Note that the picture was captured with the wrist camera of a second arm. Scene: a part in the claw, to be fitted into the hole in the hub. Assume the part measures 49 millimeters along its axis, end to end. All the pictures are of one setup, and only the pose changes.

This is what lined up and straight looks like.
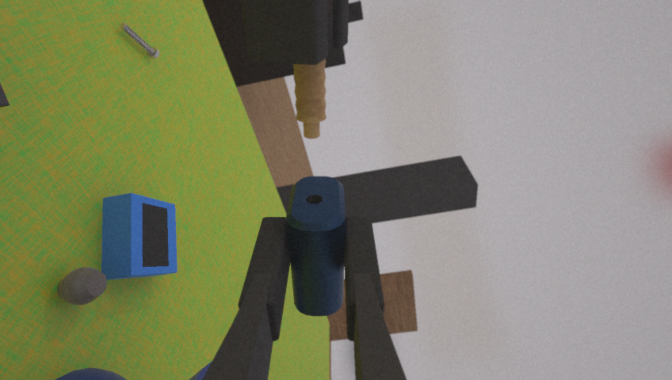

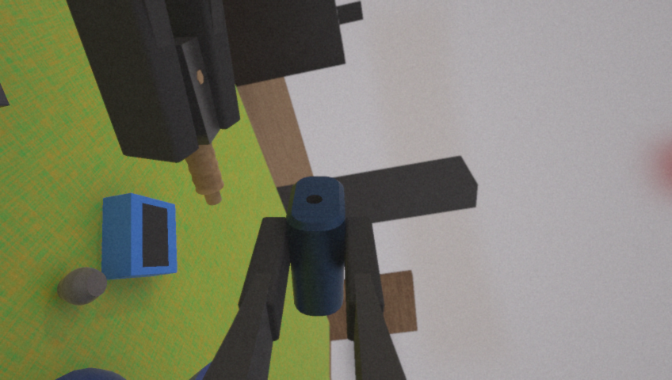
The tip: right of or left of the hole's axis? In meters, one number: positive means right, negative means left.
-0.032
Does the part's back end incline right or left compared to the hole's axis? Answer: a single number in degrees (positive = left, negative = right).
3
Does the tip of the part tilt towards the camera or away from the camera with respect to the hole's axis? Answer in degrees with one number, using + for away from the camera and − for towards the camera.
2
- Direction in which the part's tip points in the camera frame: [0.05, 0.82, 0.56]

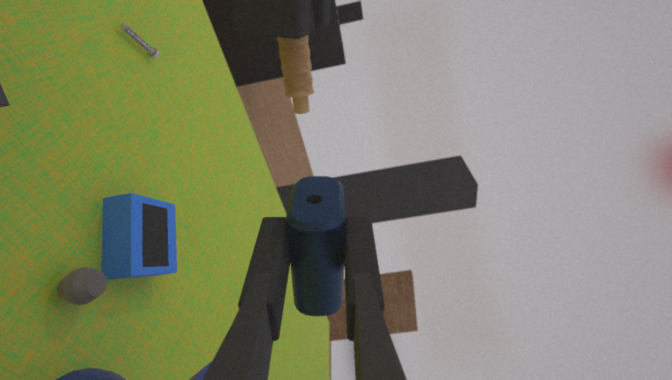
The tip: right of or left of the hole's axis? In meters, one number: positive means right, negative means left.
-0.003
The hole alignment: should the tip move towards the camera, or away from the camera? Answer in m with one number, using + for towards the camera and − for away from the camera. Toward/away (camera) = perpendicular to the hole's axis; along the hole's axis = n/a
0.008
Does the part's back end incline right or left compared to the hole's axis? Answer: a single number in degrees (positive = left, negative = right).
4
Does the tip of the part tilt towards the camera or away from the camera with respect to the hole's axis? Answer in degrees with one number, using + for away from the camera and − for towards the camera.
-2
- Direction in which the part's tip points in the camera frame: [0.07, 0.86, 0.51]

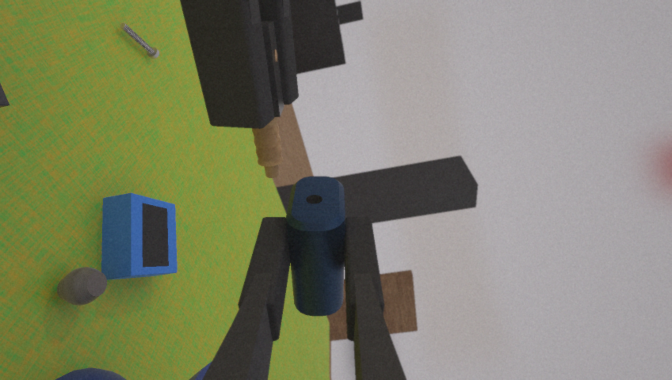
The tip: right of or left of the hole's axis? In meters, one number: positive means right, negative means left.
-0.014
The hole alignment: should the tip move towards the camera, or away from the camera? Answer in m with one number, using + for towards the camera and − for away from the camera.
0.012
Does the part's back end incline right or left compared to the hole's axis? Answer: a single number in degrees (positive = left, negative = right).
2
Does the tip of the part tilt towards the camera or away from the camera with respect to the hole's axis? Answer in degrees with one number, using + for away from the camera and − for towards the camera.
-1
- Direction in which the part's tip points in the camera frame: [0.04, 0.86, 0.52]

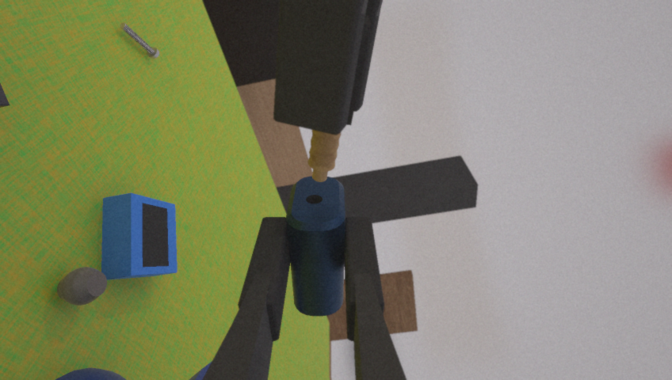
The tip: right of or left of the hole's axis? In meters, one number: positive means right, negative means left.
0.002
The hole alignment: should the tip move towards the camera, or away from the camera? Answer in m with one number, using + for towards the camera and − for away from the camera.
0.002
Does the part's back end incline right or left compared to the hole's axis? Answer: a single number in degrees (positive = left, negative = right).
-8
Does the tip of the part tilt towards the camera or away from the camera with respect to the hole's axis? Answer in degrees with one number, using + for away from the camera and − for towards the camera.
7
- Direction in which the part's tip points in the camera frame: [-0.15, 0.78, 0.61]
